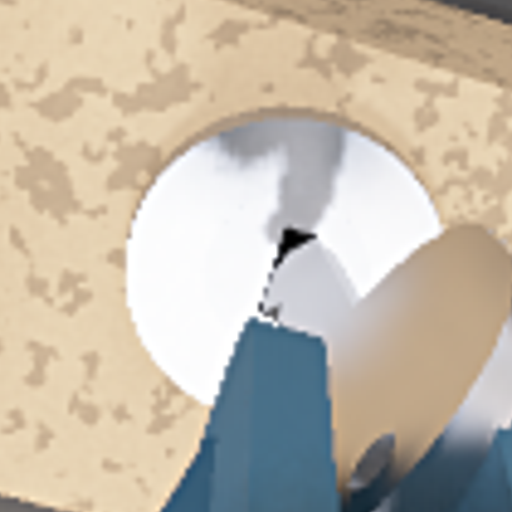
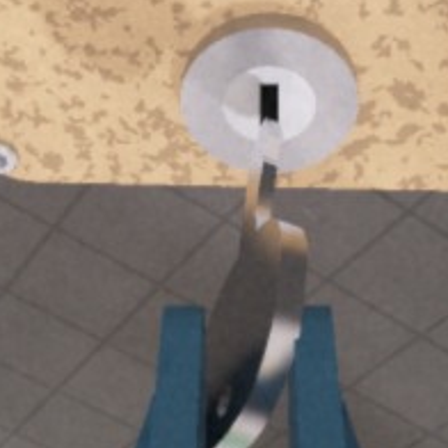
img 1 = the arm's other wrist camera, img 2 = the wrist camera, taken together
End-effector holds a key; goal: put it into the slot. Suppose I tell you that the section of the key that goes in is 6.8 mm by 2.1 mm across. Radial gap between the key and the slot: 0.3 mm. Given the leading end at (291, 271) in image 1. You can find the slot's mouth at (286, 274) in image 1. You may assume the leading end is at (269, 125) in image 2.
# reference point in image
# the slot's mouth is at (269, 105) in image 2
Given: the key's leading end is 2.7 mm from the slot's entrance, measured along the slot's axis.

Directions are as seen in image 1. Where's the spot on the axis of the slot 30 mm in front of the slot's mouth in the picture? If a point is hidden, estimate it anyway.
(306, 425)

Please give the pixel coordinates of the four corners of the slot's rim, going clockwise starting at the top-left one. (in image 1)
(285, 225), (318, 235), (288, 322), (255, 313)

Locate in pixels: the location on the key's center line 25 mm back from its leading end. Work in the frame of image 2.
(253, 267)

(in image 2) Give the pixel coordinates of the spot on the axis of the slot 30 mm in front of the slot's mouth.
(264, 262)

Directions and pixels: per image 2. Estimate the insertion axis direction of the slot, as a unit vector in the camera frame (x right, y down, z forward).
[0.03, -0.77, 0.64]

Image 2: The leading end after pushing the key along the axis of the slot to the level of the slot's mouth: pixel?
(270, 112)

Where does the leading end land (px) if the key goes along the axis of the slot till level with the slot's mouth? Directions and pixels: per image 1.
(290, 259)

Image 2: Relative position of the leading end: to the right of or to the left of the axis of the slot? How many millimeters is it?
0.2 mm right

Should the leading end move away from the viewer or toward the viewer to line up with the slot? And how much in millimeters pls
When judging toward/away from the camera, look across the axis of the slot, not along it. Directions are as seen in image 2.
1.2 mm toward

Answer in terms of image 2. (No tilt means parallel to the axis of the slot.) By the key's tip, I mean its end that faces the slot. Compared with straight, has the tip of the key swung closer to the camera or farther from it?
closer

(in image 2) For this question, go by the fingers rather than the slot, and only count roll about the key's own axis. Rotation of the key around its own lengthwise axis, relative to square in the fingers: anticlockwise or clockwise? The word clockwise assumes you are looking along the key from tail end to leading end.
clockwise

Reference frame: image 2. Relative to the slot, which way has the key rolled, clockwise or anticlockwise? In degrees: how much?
22 degrees clockwise

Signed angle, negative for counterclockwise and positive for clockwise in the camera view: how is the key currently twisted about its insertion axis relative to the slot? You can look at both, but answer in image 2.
22°
